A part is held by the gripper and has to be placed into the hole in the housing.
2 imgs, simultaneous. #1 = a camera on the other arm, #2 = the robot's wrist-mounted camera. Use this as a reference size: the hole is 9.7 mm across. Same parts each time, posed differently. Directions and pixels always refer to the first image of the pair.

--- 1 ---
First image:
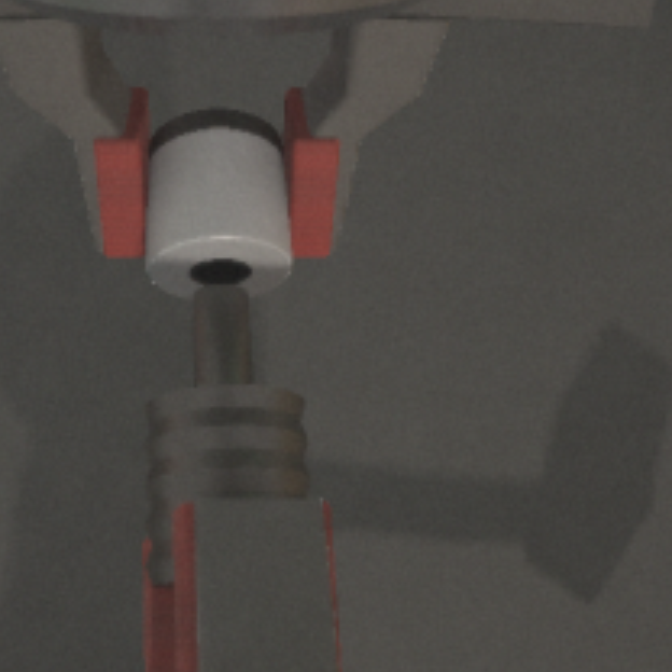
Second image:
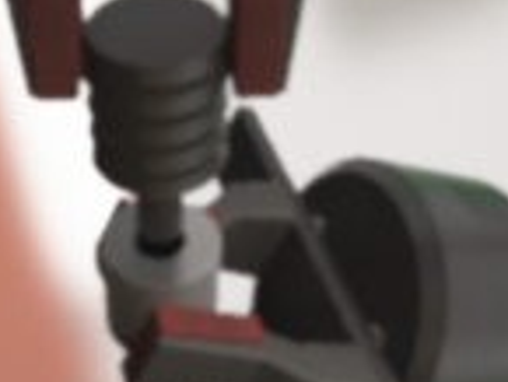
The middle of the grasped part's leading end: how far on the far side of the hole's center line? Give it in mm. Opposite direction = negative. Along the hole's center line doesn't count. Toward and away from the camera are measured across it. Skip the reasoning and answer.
0.0
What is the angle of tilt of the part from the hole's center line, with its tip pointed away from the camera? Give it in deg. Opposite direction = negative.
0.1
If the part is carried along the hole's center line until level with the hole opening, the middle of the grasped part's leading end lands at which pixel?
(219, 272)
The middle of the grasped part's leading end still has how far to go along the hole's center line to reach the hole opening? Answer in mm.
3.9 mm

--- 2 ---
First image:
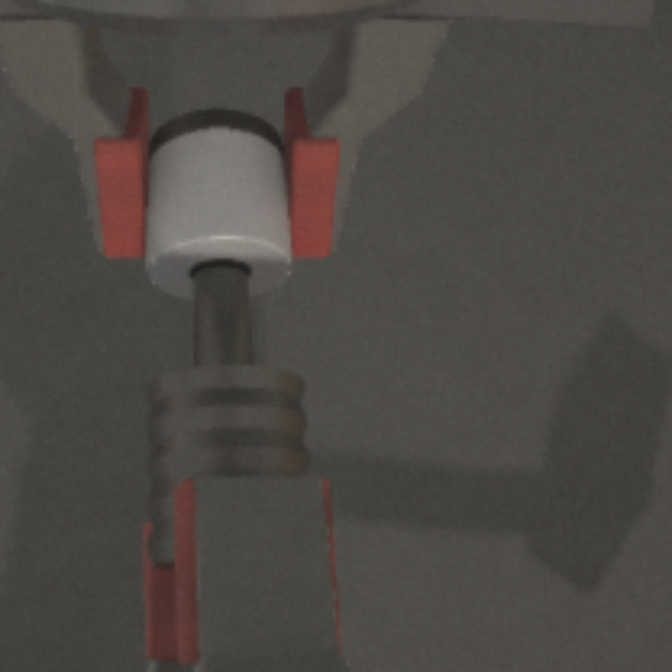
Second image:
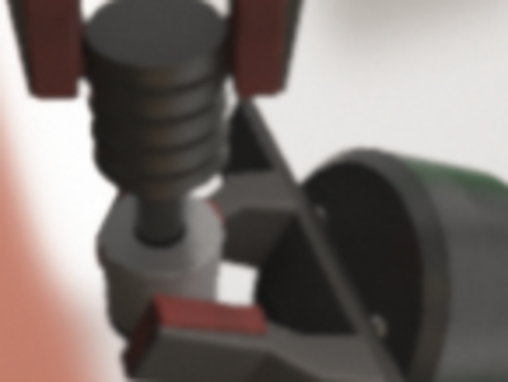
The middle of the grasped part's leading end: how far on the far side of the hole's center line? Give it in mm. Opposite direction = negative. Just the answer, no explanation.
0.0
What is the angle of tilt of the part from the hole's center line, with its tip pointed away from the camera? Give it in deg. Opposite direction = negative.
0.0
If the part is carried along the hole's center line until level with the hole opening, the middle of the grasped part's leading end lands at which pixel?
(220, 272)
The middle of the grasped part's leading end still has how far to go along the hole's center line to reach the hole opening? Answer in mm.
1.1 mm

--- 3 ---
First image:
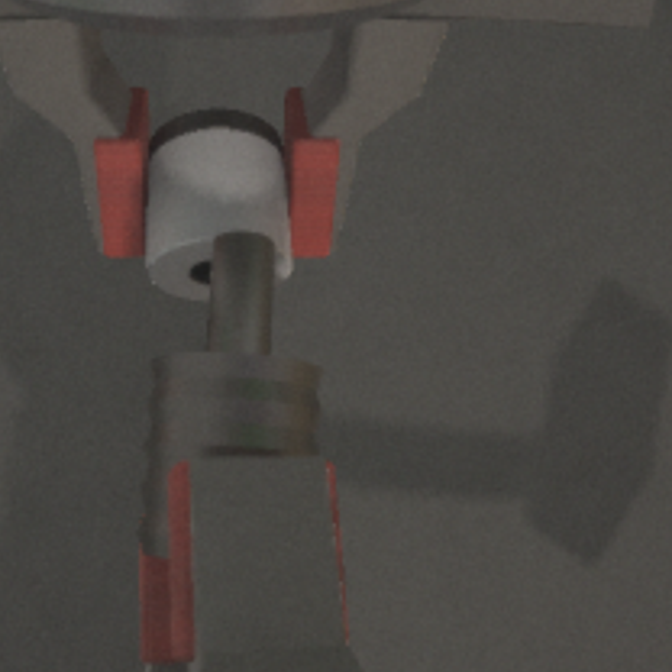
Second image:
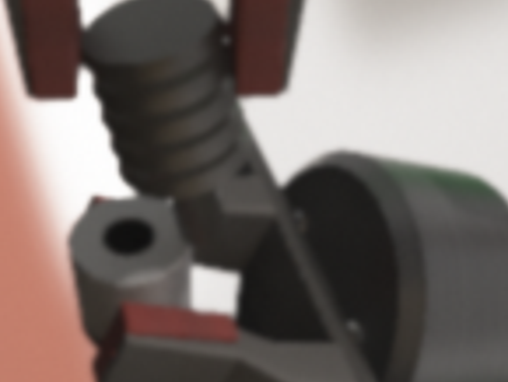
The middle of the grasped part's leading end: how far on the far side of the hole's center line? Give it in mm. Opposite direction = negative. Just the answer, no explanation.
-13.2
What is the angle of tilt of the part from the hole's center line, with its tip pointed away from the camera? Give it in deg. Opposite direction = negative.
-9.2
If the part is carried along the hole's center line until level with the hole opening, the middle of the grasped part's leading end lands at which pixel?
(243, 231)
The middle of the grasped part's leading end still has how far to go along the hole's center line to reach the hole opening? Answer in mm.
1.6 mm

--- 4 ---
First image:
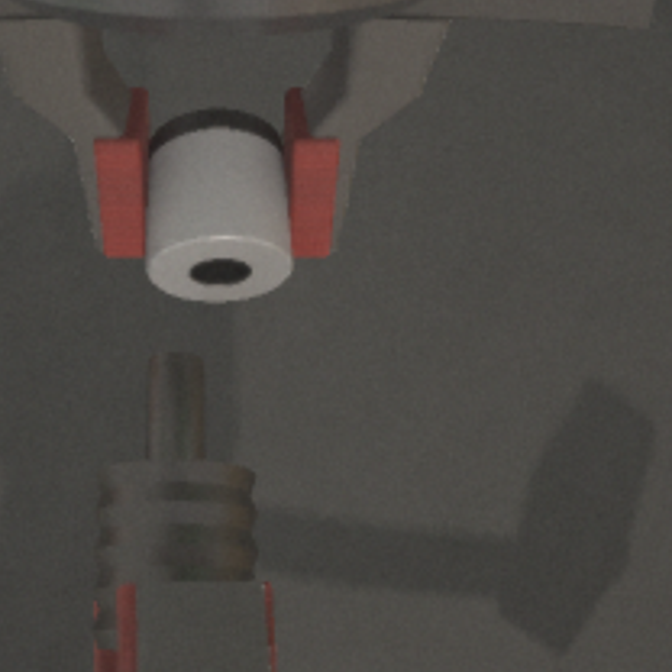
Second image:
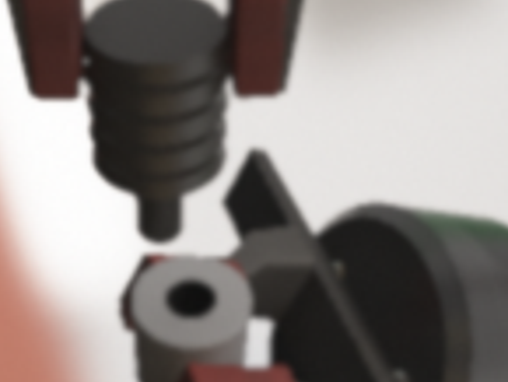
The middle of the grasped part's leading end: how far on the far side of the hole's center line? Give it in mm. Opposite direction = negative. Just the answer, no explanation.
4.1
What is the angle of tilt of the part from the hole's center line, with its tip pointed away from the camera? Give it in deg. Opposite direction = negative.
0.4
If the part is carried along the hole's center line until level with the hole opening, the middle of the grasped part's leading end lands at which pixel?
(175, 285)
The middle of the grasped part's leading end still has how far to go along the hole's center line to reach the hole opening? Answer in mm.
13.2 mm

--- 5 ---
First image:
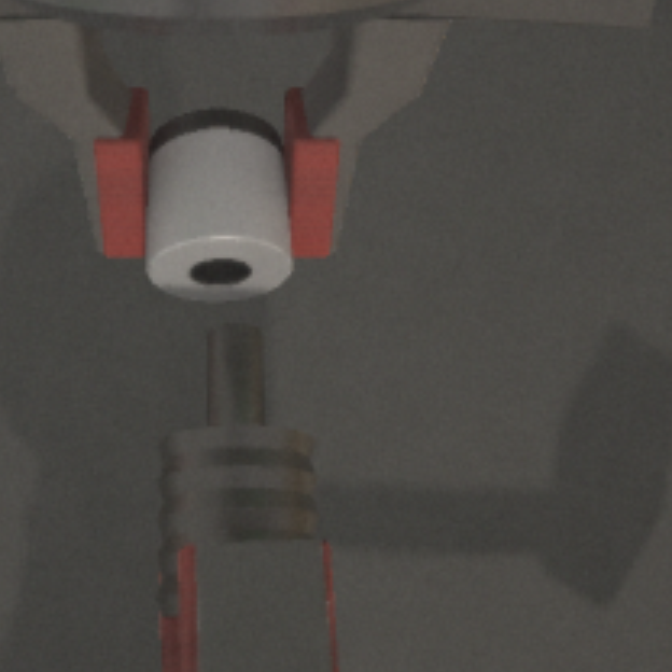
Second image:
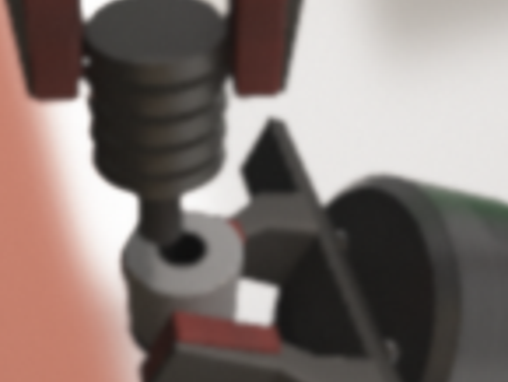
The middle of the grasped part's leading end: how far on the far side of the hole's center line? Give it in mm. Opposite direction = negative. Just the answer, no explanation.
4.7
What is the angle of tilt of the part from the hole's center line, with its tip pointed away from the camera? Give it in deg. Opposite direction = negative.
0.3
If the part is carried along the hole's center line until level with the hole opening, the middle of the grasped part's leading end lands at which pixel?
(232, 284)
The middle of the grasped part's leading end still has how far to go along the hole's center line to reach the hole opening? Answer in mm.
8.5 mm

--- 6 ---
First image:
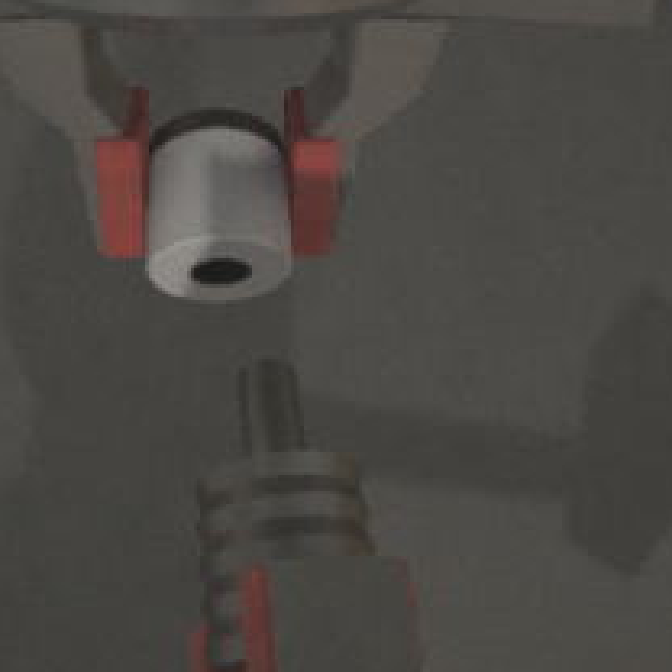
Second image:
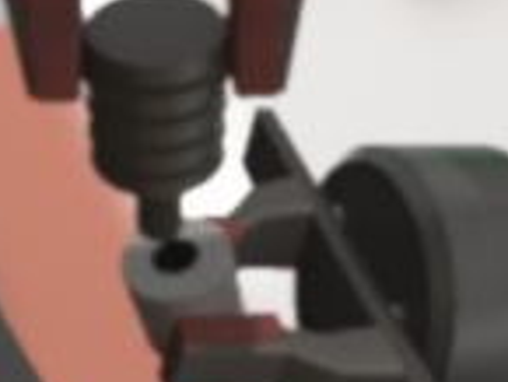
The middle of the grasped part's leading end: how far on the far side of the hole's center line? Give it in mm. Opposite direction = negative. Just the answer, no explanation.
1.4
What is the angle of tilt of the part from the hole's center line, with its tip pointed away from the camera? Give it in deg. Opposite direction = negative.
11.0
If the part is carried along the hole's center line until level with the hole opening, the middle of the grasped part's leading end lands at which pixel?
(260, 274)
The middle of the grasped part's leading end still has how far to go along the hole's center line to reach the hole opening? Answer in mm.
16.6 mm
